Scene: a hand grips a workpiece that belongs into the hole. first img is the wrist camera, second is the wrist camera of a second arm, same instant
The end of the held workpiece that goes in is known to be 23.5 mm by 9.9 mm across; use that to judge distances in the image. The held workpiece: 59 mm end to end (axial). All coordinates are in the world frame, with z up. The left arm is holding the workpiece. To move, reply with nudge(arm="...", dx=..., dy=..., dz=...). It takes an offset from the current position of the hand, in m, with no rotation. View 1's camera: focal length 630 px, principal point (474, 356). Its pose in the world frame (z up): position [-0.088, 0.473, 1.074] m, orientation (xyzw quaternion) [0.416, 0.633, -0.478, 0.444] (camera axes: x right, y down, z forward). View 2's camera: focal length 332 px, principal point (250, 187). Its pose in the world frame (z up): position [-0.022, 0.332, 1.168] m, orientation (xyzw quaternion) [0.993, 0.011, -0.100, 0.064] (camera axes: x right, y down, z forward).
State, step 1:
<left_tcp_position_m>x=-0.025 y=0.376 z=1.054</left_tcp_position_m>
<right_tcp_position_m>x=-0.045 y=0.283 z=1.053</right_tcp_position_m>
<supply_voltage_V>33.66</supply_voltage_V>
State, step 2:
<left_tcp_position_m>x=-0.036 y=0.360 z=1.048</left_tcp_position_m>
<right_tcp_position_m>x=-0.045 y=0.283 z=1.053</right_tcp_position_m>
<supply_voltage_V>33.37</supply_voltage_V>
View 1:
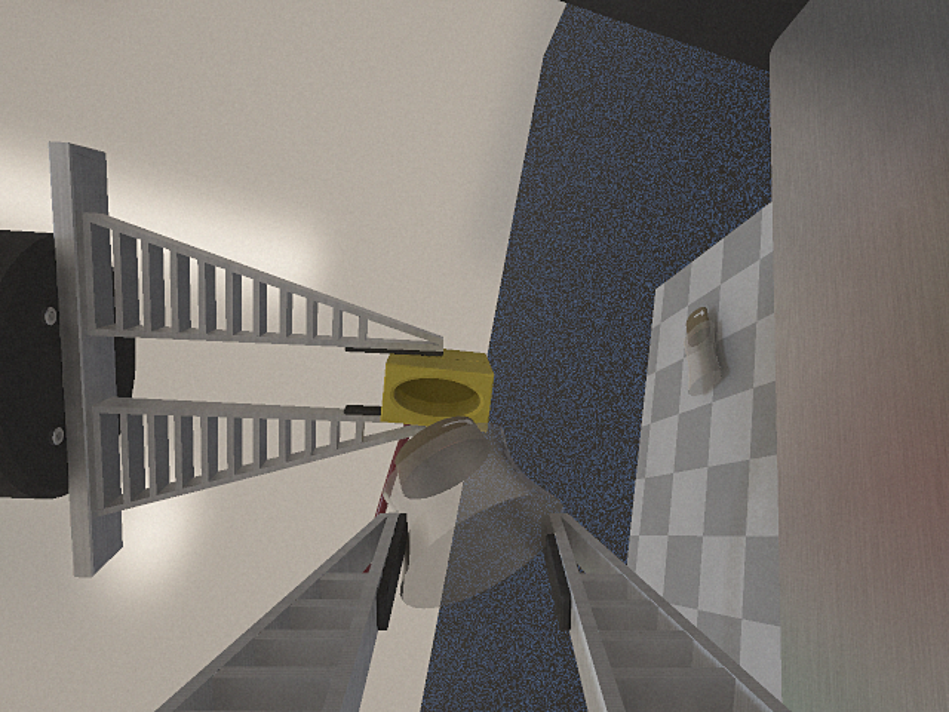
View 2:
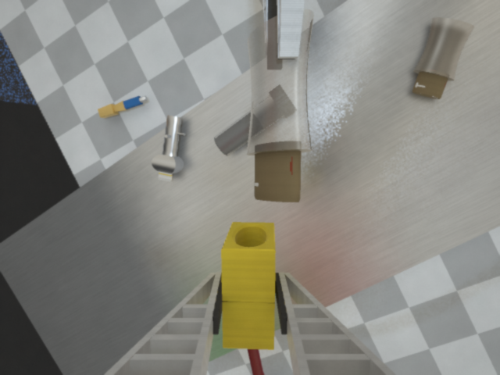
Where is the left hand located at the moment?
x=-0.036 y=0.360 z=1.048

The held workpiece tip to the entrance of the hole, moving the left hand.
nudge(arm="left", dx=-0.009, dy=-0.012, dz=0.001)

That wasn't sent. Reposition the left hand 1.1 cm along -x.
nudge(arm="left", dx=-0.011, dy=0.000, dz=0.000)

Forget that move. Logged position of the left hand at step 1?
x=-0.025 y=0.376 z=1.054
